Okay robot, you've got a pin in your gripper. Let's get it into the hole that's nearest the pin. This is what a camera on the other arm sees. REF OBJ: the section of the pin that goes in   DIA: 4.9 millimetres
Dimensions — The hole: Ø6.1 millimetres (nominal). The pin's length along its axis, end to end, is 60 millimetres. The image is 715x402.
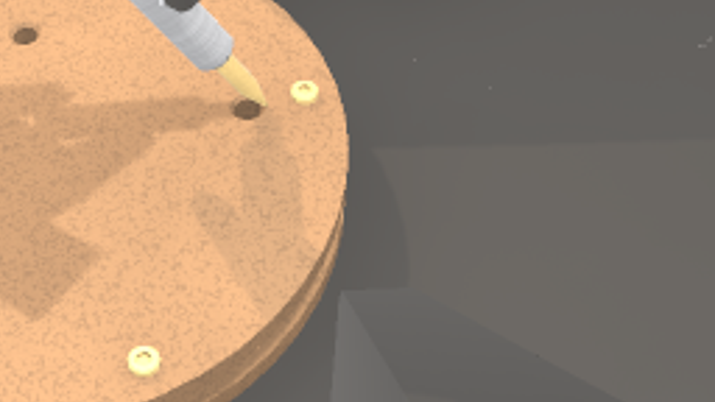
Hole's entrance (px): [247, 106]
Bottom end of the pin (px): [266, 105]
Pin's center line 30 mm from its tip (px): [185, 22]
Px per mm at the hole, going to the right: 4.5
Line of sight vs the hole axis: 42 degrees
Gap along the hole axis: 0 mm
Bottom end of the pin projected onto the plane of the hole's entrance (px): [266, 106]

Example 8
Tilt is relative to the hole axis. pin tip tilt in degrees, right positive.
34

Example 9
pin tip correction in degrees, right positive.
-34
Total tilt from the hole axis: 34 degrees
